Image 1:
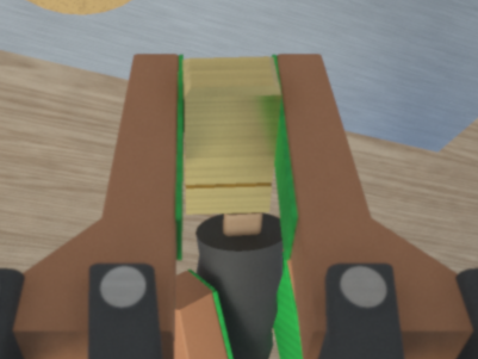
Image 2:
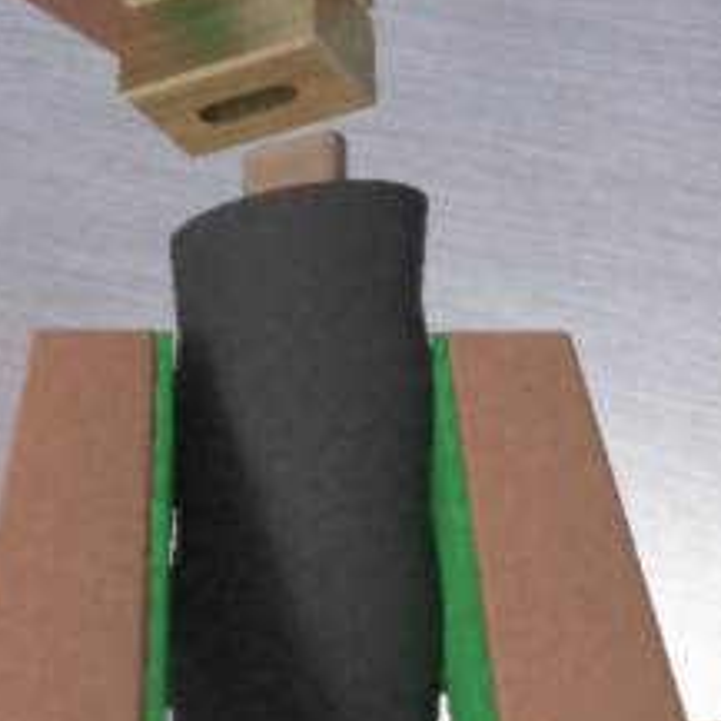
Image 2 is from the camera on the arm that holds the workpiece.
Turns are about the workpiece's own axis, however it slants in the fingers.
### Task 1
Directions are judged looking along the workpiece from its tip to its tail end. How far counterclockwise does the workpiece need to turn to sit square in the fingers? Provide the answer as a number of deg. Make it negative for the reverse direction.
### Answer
+27

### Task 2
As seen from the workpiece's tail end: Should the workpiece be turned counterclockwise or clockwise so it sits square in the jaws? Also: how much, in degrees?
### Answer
27 deg clockwise

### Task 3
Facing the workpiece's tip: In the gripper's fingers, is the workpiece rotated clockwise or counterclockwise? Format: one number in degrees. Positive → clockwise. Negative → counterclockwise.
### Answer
+27

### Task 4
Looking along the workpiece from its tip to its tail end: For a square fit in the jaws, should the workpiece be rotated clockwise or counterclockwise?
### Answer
counterclockwise
